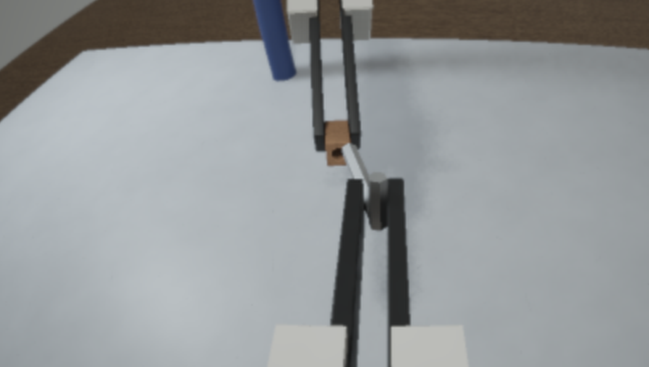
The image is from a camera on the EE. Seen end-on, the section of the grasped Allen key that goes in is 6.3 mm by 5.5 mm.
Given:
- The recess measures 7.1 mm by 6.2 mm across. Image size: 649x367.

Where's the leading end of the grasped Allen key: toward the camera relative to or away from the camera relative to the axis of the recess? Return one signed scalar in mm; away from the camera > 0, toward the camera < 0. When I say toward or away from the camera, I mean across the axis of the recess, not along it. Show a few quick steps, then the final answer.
Leading end at (348, 149), recess at (338, 154)
Gap along the axis ≈ 29.0 mm
Pushed straight in, it lands at (345, 117)
Its miss has a component of 35.9 px toward the camera
Scale that way ≈ 1.92 px/mm
Offset = 35.9 / 1.92 = 18.7 mm
=> -18.7
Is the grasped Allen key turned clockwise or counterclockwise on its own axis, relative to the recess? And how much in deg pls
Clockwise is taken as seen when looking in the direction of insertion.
Unclear from this view: somewhere between 28° clockwise and 4° counterclockwise. I'd look again from closer, or from another side.
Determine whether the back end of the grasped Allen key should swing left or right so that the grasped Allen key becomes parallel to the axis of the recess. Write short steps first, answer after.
Leading end at (348, 149)
30 mm back along its center line: (366, 190)
If it were straight, that would be at (353, 191)
The difference has a component of 12.5 px right
At about 2.83 px/mm, that's 12.5 / 2.83 = 4.4 mm
Its back end leans asin(4.4 / 30) = 8° that way, so its leading end points left
=> Left
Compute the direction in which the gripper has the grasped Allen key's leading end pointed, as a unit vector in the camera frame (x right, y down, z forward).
[-0.27, -0.50, 0.83]
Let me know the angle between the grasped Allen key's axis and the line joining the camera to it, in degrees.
32
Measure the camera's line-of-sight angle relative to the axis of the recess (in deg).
30
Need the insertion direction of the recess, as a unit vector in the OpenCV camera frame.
[-0.12, -0.50, 0.86]
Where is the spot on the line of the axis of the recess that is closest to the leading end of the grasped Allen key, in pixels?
(341, 189)
